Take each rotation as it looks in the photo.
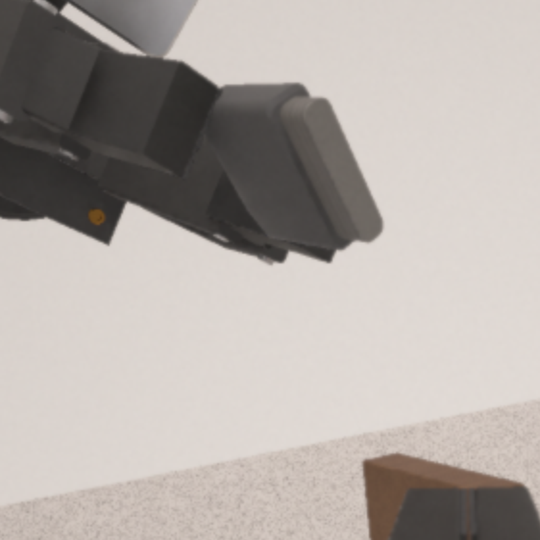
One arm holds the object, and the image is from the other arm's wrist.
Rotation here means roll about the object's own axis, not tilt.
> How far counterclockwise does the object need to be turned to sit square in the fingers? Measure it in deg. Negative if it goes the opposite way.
31
